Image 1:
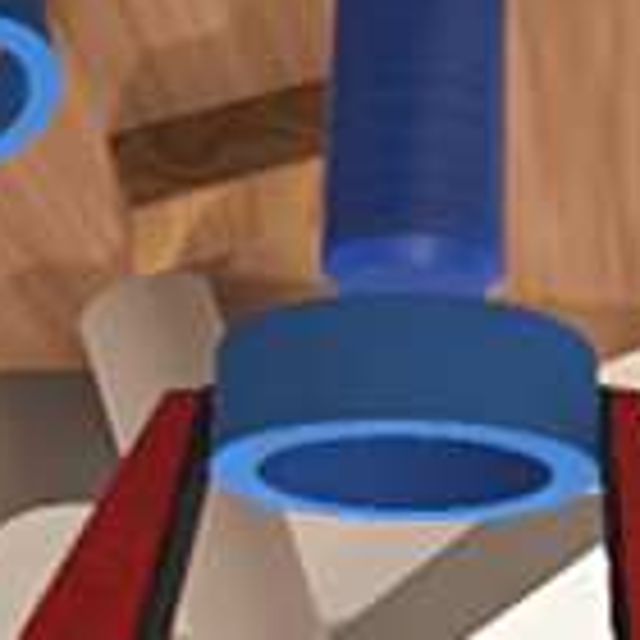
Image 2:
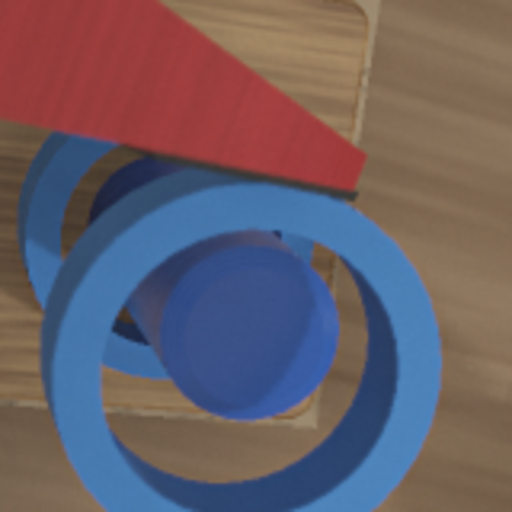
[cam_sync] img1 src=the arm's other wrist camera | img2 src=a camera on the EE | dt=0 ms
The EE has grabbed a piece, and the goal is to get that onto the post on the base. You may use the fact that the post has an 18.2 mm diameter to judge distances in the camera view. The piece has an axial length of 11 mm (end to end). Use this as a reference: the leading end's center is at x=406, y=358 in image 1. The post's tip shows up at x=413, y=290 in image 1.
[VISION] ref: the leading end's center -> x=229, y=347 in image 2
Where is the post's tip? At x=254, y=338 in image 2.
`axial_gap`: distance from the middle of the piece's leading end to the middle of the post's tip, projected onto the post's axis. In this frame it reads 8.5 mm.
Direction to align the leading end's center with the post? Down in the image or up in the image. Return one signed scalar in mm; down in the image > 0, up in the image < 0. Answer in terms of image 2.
+1.6
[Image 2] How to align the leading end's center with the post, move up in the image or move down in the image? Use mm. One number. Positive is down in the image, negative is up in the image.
+1.6
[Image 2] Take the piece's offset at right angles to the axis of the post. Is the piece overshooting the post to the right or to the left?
left
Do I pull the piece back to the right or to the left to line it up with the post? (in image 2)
right
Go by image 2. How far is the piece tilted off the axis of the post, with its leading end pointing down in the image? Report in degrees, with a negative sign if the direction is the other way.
0
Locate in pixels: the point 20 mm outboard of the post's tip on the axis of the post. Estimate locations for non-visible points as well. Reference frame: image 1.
x=408, y=491
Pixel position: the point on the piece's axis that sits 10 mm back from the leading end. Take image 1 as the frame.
x=404, y=463
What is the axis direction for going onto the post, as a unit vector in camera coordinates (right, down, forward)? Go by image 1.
[0.00, -0.93, 0.37]
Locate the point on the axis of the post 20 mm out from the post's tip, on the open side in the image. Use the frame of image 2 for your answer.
x=299, y=391
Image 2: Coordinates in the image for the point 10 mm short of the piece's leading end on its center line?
x=250, y=373
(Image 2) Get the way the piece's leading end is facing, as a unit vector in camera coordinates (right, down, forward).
[-0.34, -0.26, 0.90]
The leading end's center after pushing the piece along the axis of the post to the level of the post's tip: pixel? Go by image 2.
x=213, y=326
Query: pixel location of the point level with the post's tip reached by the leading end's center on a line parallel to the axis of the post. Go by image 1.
x=408, y=273
